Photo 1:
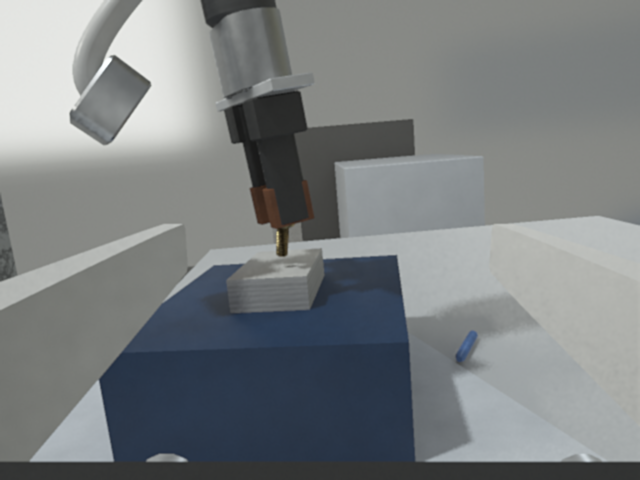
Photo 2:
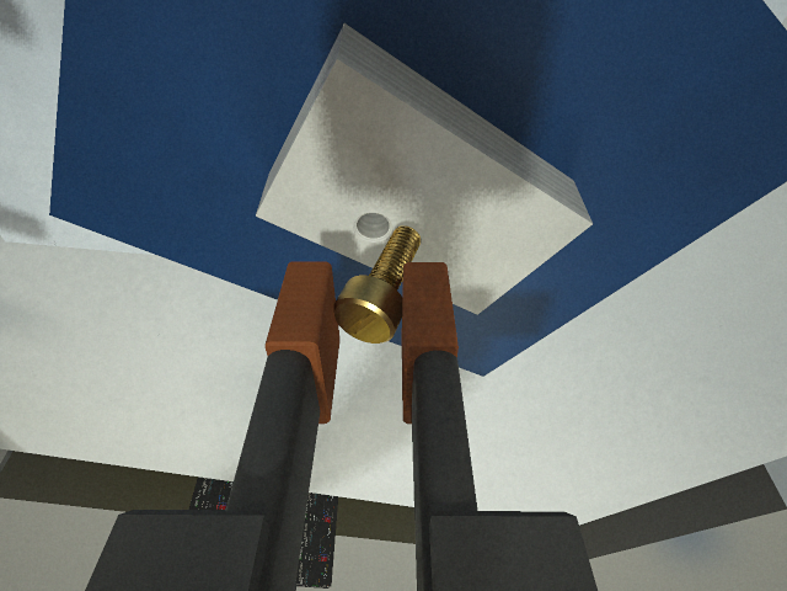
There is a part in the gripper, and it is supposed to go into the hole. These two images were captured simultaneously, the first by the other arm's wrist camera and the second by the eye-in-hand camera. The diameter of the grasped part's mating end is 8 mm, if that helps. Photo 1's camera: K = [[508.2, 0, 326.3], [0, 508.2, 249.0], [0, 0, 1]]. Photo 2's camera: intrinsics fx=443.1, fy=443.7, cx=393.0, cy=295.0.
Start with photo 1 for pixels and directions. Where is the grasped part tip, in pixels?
(281, 254)

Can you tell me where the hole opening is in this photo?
(291, 265)

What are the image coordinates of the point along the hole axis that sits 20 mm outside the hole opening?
(288, 234)

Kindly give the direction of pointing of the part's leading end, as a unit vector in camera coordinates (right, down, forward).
[-0.08, 0.87, 0.49]

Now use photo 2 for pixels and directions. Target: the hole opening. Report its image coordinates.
(372, 228)

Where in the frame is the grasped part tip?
(407, 236)

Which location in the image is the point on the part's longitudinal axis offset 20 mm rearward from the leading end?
(379, 289)

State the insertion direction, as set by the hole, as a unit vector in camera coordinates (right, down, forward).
[0.00, -0.76, 0.65]

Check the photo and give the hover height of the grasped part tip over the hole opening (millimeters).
6

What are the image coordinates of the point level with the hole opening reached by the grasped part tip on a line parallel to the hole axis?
(407, 221)

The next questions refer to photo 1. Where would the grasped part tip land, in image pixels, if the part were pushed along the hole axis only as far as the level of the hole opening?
(282, 263)

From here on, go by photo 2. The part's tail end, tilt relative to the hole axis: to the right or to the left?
Left

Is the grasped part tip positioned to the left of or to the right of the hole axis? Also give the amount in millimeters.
9 mm right

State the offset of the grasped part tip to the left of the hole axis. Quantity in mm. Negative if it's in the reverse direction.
-9

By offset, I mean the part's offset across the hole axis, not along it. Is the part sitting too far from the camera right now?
No

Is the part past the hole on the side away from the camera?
No
